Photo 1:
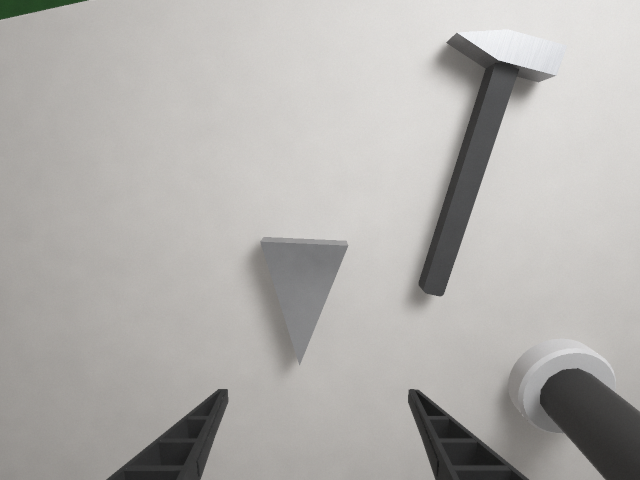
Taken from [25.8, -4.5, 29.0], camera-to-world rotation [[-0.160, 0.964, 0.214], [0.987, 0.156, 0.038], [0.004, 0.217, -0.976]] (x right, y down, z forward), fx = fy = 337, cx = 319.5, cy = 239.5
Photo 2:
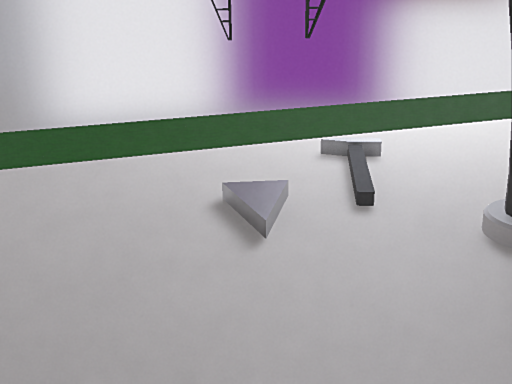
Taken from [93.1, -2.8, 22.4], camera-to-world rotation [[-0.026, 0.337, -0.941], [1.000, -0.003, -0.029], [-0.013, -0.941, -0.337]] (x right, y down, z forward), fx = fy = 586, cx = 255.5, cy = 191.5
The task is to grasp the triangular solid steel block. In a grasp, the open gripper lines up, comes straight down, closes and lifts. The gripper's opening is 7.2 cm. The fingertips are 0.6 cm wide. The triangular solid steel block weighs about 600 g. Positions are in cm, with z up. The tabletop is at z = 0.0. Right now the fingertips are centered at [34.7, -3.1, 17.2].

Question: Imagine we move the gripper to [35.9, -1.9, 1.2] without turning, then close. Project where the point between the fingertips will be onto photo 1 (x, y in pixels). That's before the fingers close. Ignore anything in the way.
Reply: [329, 287]

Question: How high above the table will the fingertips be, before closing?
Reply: 1.2 cm

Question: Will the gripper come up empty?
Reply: Yes

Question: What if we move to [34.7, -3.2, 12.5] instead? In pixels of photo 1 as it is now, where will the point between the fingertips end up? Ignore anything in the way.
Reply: [315, 336]

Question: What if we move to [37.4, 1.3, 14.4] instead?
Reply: [396, 416]

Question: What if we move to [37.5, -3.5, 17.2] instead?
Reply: [298, 451]

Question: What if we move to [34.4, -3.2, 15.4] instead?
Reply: [317, 361]

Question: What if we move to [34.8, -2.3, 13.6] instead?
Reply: [333, 352]

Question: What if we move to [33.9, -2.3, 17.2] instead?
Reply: [339, 381]

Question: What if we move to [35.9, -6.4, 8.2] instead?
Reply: [266, 313]
